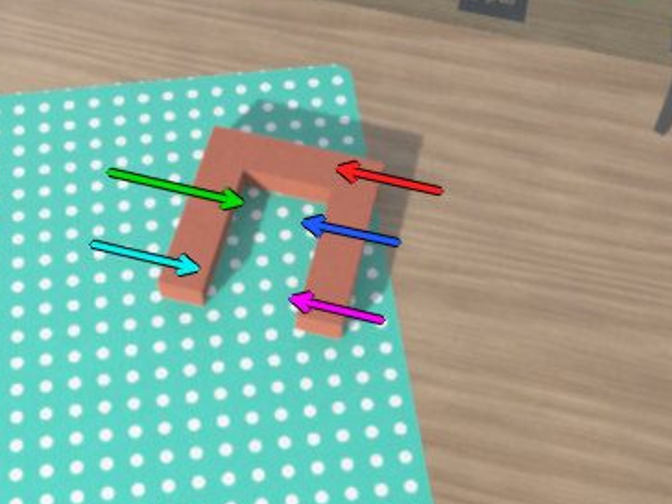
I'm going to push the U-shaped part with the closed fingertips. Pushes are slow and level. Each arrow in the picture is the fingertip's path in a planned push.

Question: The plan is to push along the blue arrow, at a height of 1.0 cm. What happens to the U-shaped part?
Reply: It slides along with almost no turn.
